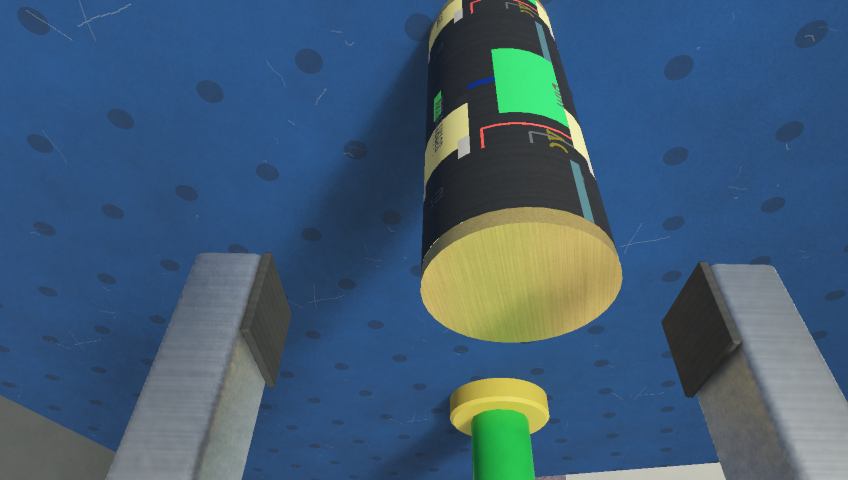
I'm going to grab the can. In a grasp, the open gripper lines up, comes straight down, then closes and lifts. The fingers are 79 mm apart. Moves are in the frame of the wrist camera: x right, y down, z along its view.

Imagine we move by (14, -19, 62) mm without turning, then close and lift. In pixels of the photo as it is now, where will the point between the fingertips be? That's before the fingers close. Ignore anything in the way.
(504, 209)

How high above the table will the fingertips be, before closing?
99 mm

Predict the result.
It's held firmly, and lifts cleanly.

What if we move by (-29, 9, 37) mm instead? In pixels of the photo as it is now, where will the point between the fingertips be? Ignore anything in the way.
(357, 309)

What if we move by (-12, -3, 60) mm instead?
(421, 261)
